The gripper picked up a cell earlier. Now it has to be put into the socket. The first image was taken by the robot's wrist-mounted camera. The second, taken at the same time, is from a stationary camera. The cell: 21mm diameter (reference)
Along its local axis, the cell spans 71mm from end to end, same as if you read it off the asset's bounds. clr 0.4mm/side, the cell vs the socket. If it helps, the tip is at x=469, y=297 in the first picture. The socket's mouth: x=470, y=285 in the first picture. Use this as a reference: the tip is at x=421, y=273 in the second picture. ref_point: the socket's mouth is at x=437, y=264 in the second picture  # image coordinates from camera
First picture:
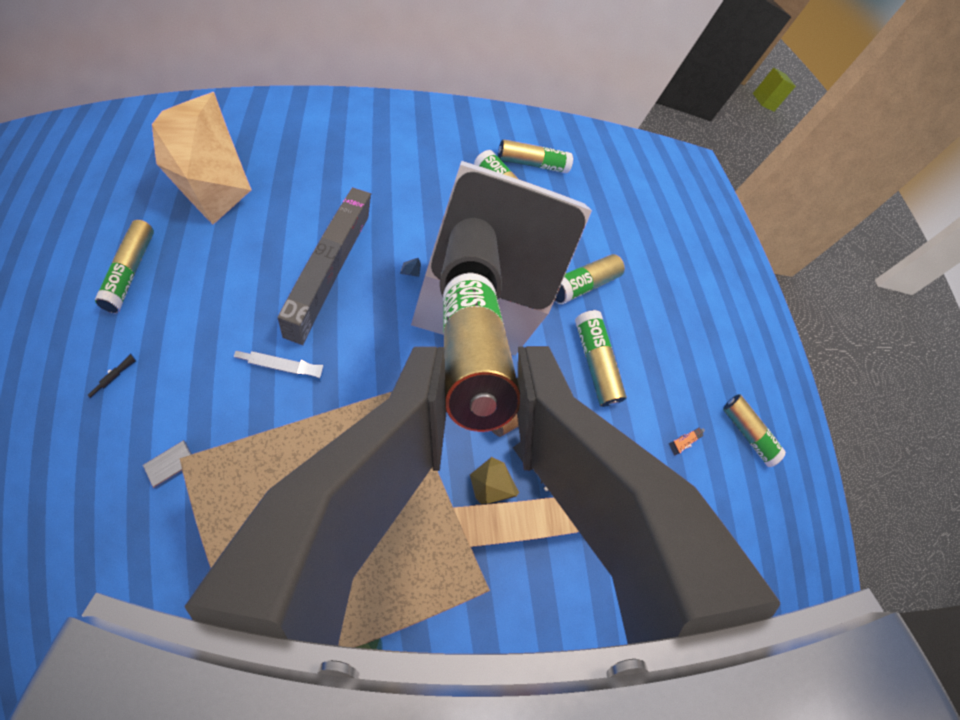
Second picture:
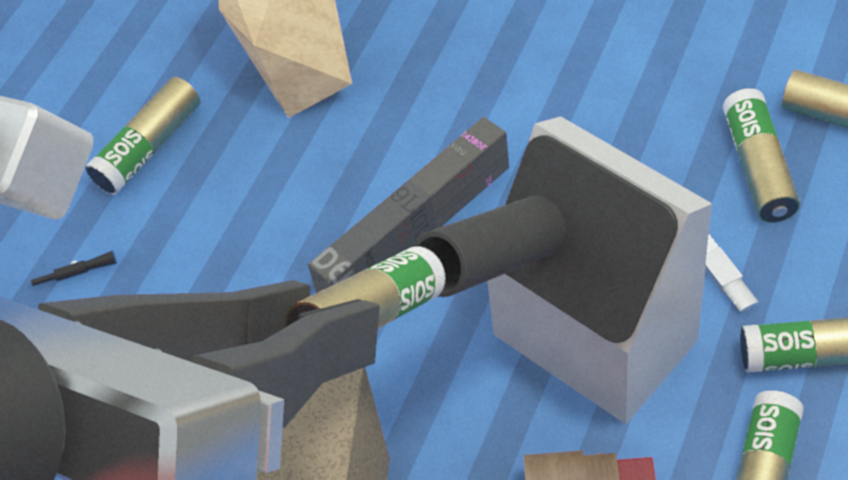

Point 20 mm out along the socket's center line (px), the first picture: x=469, y=304
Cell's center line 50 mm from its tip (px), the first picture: x=478, y=364
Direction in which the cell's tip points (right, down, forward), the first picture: [-0.07, -0.53, 0.85]
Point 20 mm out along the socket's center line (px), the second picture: x=406, y=276
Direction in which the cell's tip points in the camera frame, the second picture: [0.53, -0.26, 0.81]
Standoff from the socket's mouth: 0.97 cm
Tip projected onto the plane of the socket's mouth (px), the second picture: x=437, y=267
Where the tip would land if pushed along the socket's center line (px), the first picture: x=470, y=288
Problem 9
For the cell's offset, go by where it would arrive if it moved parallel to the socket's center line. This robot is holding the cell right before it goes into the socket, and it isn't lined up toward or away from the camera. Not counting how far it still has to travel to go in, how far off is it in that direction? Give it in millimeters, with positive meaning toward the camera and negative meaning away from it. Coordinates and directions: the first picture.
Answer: -1.4 mm
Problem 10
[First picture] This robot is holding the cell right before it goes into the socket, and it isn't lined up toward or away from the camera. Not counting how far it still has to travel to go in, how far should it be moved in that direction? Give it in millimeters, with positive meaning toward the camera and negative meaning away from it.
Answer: +1.4 mm
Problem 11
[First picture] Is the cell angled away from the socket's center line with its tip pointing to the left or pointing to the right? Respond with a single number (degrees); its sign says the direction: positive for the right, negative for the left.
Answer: -4
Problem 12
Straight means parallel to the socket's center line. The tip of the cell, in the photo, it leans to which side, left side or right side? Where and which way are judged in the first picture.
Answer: left
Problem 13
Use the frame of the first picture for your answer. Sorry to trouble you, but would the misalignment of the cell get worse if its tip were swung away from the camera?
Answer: No
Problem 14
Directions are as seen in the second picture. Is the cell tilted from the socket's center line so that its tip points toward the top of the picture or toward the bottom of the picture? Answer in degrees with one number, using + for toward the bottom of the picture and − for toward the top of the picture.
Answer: -4
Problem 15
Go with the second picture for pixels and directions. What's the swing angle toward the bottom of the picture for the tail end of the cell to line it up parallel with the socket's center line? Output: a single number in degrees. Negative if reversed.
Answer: -4
